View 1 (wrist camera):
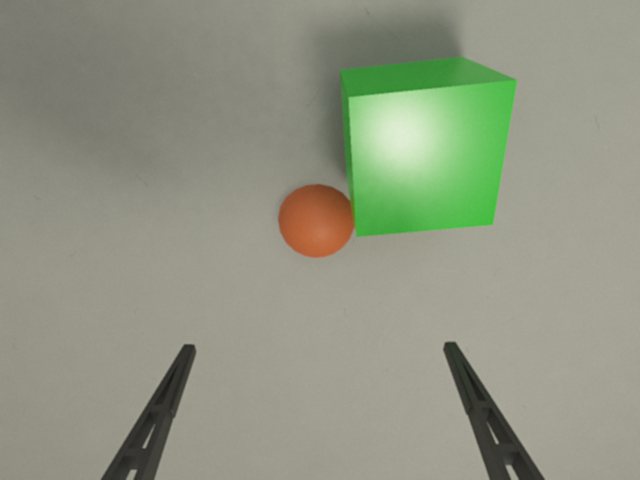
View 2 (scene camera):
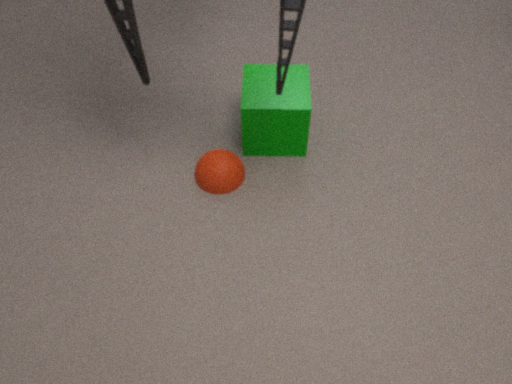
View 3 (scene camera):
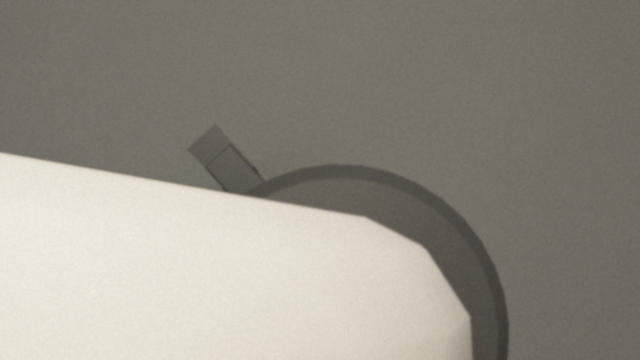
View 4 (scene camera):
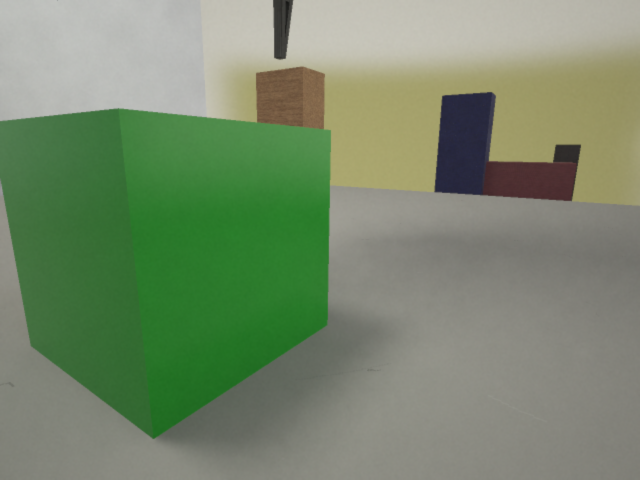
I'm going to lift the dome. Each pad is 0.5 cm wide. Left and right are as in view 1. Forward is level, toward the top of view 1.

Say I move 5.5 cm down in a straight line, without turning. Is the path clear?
Yes.
